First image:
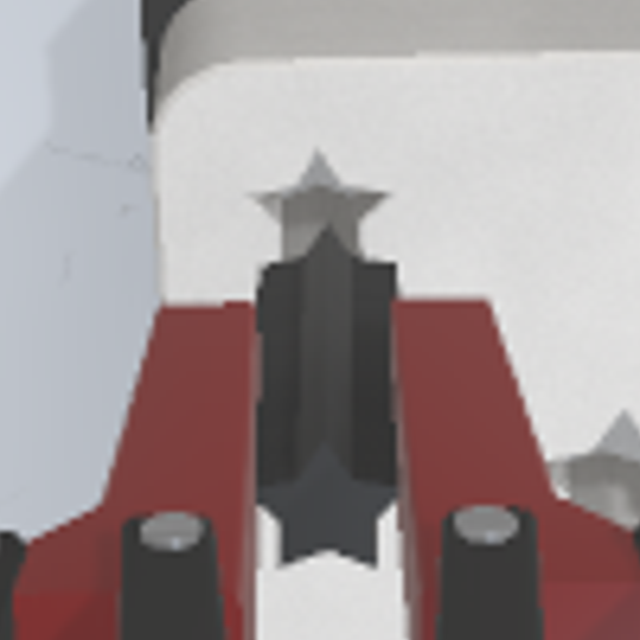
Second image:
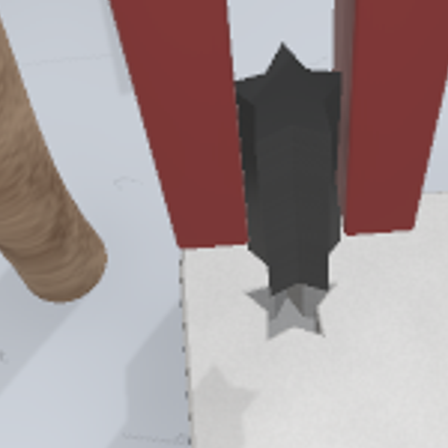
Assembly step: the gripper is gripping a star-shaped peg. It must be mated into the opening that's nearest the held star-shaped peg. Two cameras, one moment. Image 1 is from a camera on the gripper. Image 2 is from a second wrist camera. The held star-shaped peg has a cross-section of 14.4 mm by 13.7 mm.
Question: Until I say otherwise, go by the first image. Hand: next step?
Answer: Shift the star-shaped peg 1 mm left. Then push it straight in.
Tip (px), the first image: (328, 284)
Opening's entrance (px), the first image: (319, 216)
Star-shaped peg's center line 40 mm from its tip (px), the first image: (326, 506)
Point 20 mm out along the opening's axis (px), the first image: (321, 311)
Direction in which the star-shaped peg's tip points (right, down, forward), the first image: [0.03, -0.46, 0.89]
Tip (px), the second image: (295, 259)
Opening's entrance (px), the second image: (291, 301)
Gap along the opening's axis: 15 mm
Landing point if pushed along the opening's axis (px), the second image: (295, 298)
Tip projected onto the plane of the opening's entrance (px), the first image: (326, 213)
